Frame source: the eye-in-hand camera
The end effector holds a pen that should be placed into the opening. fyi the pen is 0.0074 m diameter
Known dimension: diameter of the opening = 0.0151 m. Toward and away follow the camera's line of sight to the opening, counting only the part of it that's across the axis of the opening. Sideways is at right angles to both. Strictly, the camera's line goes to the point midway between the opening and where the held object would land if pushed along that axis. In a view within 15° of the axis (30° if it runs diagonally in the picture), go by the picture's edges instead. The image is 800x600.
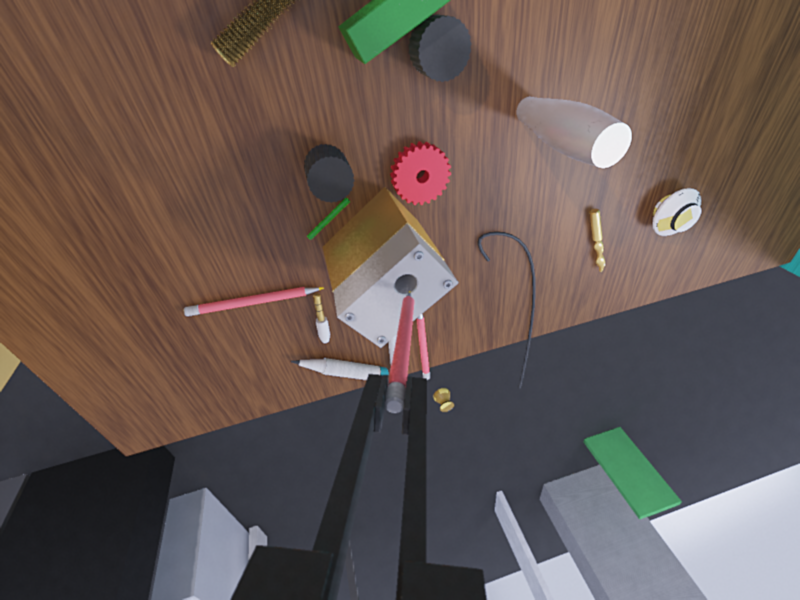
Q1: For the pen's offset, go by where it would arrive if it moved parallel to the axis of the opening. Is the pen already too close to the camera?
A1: No
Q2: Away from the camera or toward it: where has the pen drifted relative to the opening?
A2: Away from it
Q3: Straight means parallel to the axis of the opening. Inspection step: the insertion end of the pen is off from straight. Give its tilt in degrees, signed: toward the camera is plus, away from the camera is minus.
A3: -17°
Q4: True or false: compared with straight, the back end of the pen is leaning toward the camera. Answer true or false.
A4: true
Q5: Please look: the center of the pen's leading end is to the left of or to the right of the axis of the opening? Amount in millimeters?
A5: 0.4 mm right
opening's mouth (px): (406, 284)
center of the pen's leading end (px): (409, 291)
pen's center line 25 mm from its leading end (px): (407, 307)
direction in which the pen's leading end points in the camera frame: [0.08, -0.40, 0.92]
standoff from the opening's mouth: 0.3 mm
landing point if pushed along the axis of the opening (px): (409, 291)
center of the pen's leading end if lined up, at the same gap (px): (406, 284)
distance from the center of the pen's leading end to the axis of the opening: 6.0 mm
